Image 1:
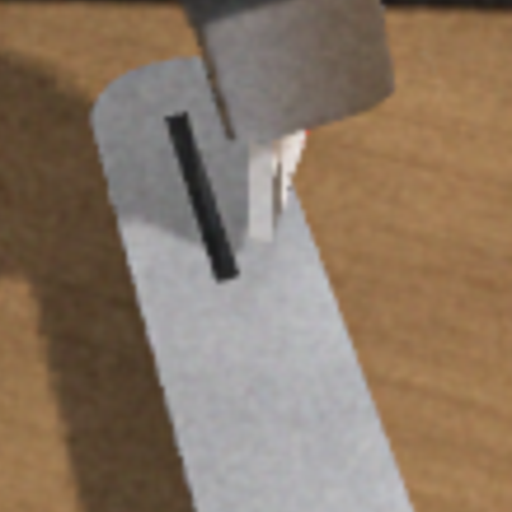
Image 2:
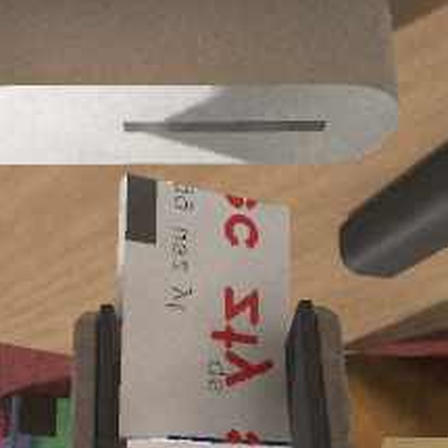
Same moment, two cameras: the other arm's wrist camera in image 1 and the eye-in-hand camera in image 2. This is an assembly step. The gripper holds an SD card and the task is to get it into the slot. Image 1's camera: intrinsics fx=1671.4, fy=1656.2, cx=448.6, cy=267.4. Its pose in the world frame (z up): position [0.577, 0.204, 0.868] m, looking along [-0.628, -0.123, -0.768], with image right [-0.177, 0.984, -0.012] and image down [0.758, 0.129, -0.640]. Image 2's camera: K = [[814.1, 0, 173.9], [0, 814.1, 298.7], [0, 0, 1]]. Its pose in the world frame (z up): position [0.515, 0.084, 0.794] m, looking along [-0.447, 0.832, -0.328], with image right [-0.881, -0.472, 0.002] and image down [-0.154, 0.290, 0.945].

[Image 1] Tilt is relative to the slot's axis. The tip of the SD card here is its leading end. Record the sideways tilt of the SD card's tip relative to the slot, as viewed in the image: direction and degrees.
Left, 5°
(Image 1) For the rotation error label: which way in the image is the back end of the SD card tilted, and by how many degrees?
Right, 5°
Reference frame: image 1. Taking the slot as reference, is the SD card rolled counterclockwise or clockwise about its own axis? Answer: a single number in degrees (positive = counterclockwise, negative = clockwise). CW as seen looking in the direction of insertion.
-28
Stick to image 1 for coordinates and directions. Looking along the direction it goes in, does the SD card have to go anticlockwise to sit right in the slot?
Yes
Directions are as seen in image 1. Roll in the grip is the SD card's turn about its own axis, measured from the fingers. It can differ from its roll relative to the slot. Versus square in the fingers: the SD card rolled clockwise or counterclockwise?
Clockwise
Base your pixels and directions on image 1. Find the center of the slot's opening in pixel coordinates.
x=200, y=193
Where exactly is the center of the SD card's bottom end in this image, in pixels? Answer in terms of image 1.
x=289, y=154
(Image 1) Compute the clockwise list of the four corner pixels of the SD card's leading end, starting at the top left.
x=305, y=74, x=325, y=77, x=271, y=243, x=250, y=239
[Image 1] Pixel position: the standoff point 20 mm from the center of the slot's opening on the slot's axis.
x=173, y=50
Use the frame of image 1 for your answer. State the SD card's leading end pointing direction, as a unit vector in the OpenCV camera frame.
[-0.08, 0.65, 0.76]
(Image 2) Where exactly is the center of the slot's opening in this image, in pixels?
x=224, y=126
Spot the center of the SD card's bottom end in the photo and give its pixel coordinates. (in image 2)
x=208, y=193
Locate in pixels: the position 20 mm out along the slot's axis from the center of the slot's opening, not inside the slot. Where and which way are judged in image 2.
x=228, y=281
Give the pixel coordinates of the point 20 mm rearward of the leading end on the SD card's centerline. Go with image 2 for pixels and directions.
x=207, y=344
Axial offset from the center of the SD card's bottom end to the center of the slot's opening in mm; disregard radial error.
4.3 mm
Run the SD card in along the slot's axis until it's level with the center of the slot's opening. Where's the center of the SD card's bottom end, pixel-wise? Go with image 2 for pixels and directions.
x=207, y=164
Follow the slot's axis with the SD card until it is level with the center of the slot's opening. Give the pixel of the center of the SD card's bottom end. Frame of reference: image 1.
x=292, y=183
